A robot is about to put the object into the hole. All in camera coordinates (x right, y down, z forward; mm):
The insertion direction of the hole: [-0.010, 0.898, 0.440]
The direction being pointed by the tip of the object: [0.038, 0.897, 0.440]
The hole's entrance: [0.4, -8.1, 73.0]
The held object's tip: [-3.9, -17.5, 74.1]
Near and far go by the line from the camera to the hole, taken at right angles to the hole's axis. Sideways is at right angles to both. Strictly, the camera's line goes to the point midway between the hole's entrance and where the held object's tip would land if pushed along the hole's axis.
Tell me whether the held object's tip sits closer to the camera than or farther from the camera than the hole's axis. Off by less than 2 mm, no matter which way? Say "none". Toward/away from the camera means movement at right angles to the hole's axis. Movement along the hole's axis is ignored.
Farther

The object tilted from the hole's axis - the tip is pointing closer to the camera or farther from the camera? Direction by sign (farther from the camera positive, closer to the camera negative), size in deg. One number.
0

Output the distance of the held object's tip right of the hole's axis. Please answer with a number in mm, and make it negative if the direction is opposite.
-4.3

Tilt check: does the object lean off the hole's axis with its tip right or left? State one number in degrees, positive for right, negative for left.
3
